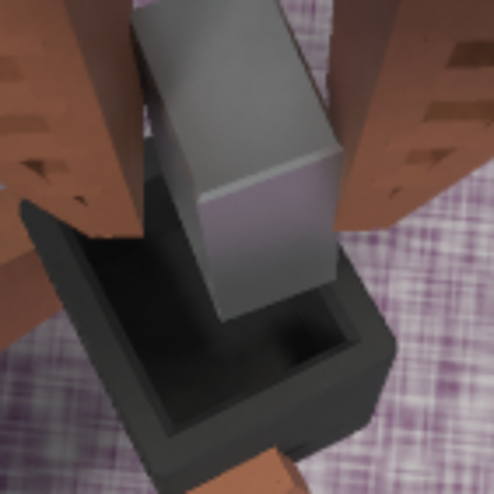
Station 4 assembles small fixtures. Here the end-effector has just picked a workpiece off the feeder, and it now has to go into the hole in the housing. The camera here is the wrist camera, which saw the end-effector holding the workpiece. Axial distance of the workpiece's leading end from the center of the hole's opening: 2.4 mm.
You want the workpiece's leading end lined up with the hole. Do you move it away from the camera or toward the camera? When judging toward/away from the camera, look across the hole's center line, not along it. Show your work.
Tip at [246, 225], hole at [203, 274]
Gap along the axis ≈ 2.4 mm
Pushed straight in, it lands at [246, 237]
Its miss has a component of 34.0 px away from the camera
Scale that way ≈ 10.82 px/mm
Offset = 34.0 / 10.82 = 3.1 mm
Final answer: toward

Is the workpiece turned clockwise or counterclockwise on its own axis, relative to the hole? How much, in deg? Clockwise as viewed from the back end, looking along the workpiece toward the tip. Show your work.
Across its tip, its midline runs from [195, 244] to [297, 206]
Matched to the hole, that would run from [197, 249] to [295, 200]
So it's rolled about 7° clockwise
Final answer: clockwise, 7 degrees

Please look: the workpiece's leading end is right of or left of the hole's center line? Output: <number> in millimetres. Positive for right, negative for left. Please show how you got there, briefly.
Tip at [246, 225], hole at [203, 274]
Gap along the axis ≈ 2.4 mm
Pushed straight in, it lands at [246, 237]
Its miss has a component of 45.8 px right
Scale that way ≈ 11.66 px/mm
Offset = 45.8 / 11.66 = 3.9 mm
Final answer: 3.9

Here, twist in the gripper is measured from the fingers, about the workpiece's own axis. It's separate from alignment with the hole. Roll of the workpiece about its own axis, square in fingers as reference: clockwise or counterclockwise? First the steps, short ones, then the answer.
Across its tip, its midline runs from [195, 244] to [297, 206]
Square in the fingers, that would run from [192, 227] to [301, 222]
So it's rolled about 19° counterclockwise
Final answer: counterclockwise

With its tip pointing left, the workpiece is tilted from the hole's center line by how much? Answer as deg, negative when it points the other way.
-2
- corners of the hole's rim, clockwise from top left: [64, 214], [231, 134], [348, 336], [173, 424]
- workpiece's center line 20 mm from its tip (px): [232, 96]
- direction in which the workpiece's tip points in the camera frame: [0.07, 0.25, 0.96]
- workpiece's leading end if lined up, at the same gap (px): [202, 263]
